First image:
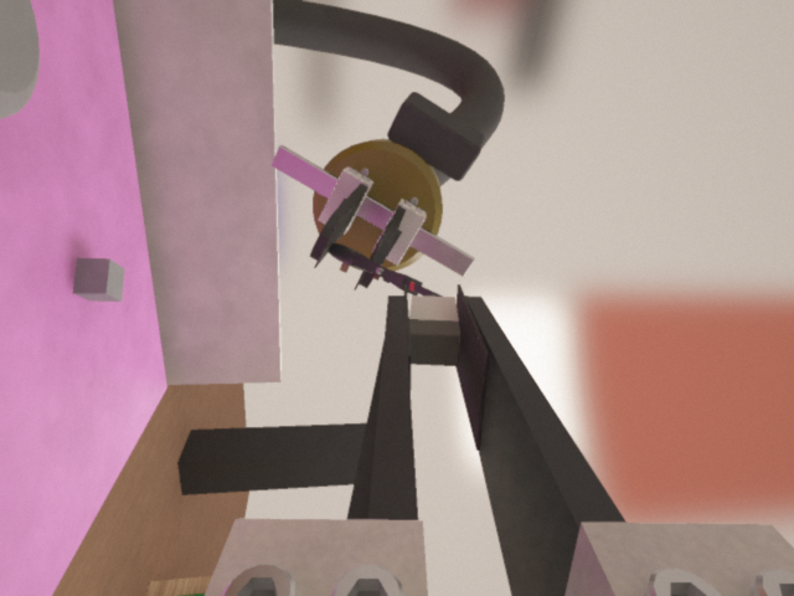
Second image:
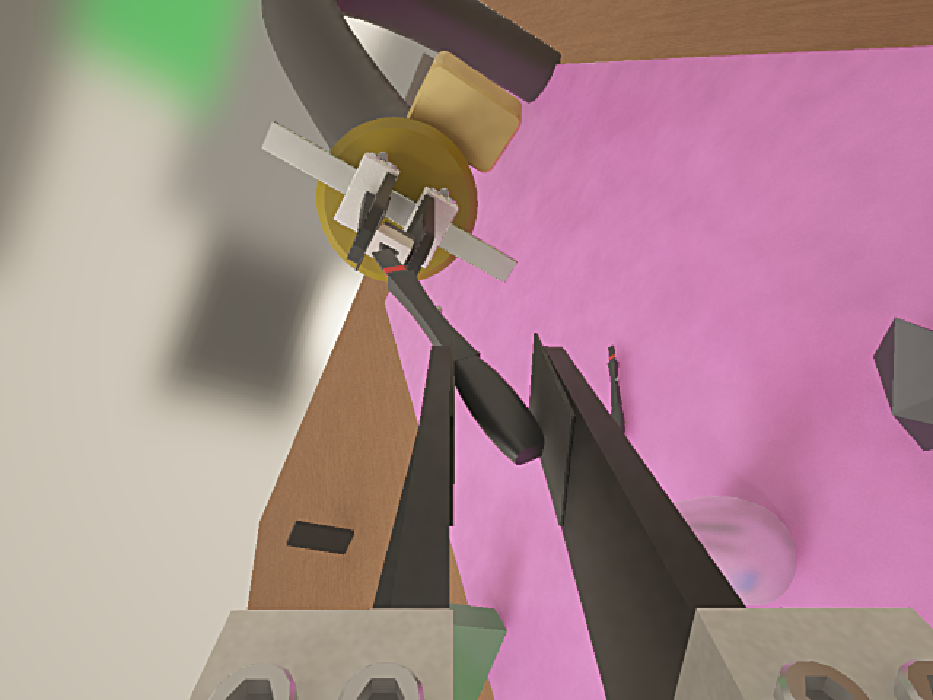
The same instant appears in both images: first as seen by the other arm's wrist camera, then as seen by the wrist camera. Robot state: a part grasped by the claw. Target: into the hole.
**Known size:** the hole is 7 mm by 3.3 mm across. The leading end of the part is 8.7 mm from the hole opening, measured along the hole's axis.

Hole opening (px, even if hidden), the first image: [433, 310]
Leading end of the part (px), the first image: [437, 298]
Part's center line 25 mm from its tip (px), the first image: [396, 278]
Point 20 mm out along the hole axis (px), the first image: [432, 285]
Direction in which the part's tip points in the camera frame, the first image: [0.48, 0.28, -0.83]
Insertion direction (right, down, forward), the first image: [-0.09, 0.37, -0.92]
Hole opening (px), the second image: [388, 251]
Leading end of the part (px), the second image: [380, 254]
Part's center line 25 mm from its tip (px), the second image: [415, 299]
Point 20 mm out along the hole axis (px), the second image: [380, 265]
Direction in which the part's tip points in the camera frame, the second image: [-0.46, -0.61, 0.64]
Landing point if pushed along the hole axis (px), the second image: [384, 248]
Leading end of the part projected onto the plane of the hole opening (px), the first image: [438, 309]
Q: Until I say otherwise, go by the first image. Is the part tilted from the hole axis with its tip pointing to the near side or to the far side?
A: Near side
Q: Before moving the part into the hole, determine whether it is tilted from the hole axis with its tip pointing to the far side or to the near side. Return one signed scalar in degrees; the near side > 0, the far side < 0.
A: 2
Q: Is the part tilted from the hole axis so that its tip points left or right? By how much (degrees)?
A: Right, 34 degrees
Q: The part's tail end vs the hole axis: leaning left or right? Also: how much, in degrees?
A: Left, 34 degrees
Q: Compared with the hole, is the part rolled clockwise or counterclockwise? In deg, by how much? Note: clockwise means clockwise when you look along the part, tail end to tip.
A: Counterclockwise, 29 degrees
